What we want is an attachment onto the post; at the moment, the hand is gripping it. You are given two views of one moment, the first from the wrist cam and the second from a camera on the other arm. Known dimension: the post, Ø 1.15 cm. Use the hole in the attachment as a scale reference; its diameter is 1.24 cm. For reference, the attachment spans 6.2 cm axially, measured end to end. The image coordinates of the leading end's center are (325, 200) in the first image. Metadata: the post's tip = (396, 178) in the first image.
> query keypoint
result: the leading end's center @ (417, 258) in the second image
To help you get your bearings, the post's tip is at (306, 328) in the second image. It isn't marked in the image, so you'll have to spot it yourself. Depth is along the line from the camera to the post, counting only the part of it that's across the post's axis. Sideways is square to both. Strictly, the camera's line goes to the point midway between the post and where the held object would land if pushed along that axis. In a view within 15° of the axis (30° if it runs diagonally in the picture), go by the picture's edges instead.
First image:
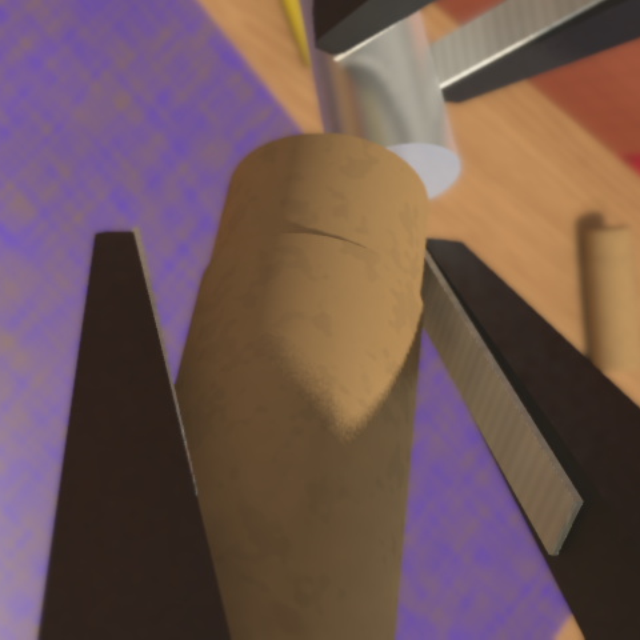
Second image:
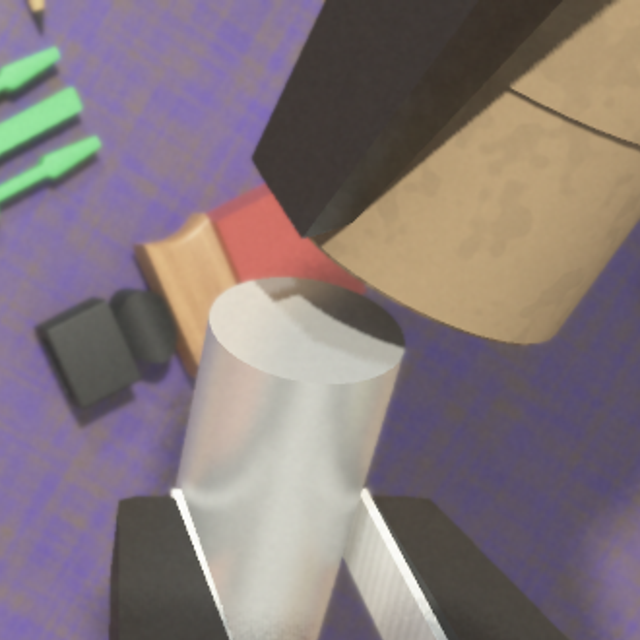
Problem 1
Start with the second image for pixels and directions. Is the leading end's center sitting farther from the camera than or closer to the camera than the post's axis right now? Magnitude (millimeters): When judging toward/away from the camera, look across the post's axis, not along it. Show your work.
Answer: The second image: leading end at (417, 258), post at (306, 328)
The first image: leading end at (325, 200), post at (396, 178)
Let g be the gap along the axis, d the offset away from the second image's camera, and s the offset to the right in the second image
s ≈ 5.1 mm
In the second image it looks 5.3 mm out along the axis: 0.85 g + 0.52 d - 0.02 s = 5.3
In the first image it looks -6.5 mm across the axis (right is positive): -0.97 d - 0.23 s = -6.5
Solving: g = 3.0 mm, d = 5.5 mm
Answer: Farther, 5.5 mm
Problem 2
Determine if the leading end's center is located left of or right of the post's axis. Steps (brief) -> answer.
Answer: Leading end at (417, 258), post at (306, 328)
Gap along the axis ≈ 2.9 mm
Pushed straight on, it lands at (405, 301)
Its miss has a component of 88.4 px right
Scale that way ≈ 17.17 px/mm
Offset = 88.4 / 17.17 = 5.1 mm
Answer: Right
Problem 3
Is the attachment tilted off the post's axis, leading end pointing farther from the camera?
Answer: No
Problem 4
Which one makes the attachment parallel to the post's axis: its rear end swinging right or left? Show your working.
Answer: Leading end at (417, 258)
10 mm back along its center line: (515, 106)
If it were straight, that would be at (464, 100)
The difference has a component of 52.2 px right
At about 18.83 px/mm, that's 52.2 / 18.83 = 2.8 mm
Its rear end leans asin(2.8 / 10) = 16° that way, so its leading end points left
Answer: Left
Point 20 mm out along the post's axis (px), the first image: (439, 369)
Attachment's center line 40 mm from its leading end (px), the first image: (256, 600)
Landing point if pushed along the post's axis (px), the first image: (320, 174)
